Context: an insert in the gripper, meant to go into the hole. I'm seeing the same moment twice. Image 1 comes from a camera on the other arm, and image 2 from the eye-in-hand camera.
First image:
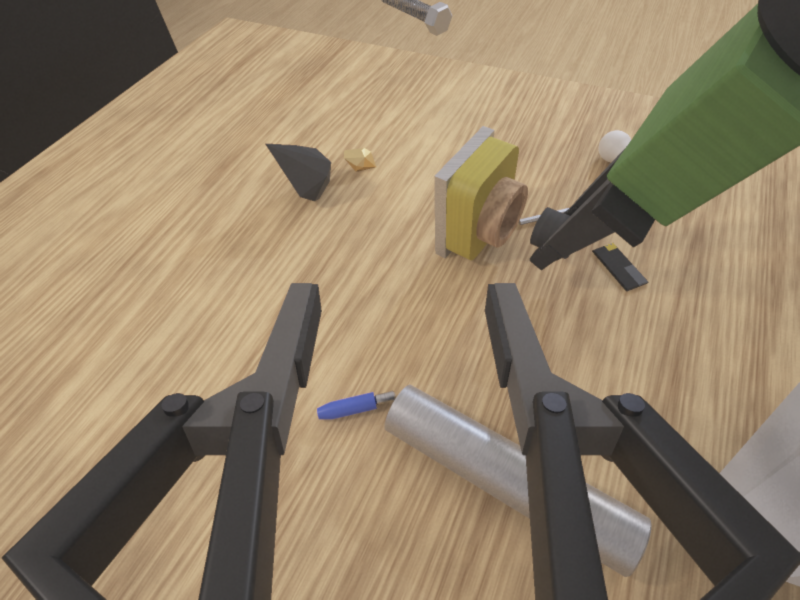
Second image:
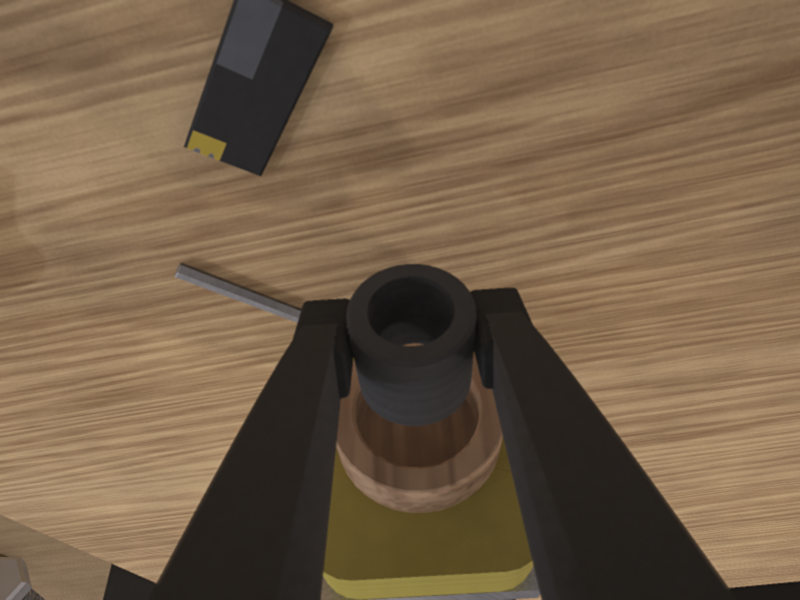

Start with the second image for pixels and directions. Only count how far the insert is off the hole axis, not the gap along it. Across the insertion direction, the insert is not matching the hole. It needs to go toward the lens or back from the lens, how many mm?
Back from the lens, 2.2 mm.

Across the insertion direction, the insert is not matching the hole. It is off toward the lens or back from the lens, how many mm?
Toward the lens, 2.2 mm.
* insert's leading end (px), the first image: [539, 225]
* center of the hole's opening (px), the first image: [512, 216]
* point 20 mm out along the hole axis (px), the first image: [542, 229]
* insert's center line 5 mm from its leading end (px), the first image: [547, 229]
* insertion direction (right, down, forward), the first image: [-0.81, -0.44, 0.39]
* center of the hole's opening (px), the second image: [416, 406]
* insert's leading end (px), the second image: [415, 374]
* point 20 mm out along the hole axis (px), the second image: [413, 359]
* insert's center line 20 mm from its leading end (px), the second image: [411, 316]
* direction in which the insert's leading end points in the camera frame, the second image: [0.05, 0.62, 0.78]
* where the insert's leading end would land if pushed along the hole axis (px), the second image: [417, 415]
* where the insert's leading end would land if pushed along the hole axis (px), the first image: [512, 214]
